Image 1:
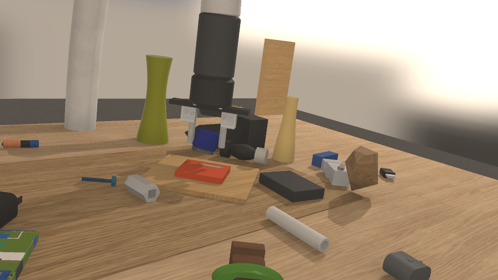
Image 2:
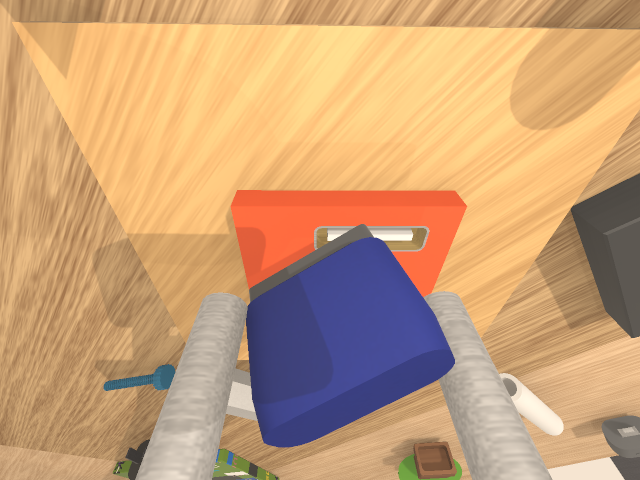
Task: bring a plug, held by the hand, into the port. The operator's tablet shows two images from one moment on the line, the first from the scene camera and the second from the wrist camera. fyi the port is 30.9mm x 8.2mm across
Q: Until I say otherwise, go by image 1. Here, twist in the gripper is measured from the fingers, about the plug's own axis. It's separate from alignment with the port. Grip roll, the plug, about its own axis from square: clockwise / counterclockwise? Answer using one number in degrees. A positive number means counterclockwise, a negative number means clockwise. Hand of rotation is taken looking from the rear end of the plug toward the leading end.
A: 28

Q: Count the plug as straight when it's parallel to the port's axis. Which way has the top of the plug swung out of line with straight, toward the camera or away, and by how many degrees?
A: Toward the camera, 3°

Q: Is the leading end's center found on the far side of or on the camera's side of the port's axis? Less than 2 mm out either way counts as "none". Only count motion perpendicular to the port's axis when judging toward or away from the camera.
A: far side

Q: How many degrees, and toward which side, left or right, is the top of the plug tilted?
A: 14 degrees, right

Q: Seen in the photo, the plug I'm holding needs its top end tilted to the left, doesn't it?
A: Yes

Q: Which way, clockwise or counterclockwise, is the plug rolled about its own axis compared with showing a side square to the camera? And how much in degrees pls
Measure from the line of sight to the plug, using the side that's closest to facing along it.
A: 20 degrees counterclockwise

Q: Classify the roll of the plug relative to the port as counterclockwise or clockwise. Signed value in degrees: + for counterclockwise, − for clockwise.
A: 28
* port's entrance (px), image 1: (212, 165)
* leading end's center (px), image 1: (202, 151)
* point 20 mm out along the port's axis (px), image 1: (213, 151)
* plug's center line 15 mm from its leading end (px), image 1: (205, 142)
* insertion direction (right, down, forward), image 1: [-0.13, 0.96, 0.24]
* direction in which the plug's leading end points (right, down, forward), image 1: [-0.37, 0.89, 0.25]
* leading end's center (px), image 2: (311, 265)
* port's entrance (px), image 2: (370, 239)
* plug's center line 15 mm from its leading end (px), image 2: (330, 320)
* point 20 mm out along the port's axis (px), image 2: (384, 295)
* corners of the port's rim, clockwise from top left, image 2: (316, 228), (428, 227), (421, 249), (316, 250)
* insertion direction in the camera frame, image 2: [-0.02, -0.63, 0.77]
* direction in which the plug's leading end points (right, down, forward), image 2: [-0.26, -0.61, 0.75]
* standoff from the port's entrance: 15.4 mm
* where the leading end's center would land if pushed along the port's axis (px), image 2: (311, 225)
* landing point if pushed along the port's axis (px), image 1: (200, 162)

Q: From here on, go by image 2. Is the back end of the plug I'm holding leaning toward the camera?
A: No.

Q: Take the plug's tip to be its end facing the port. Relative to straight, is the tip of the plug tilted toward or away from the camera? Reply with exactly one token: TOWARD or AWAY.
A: TOWARD
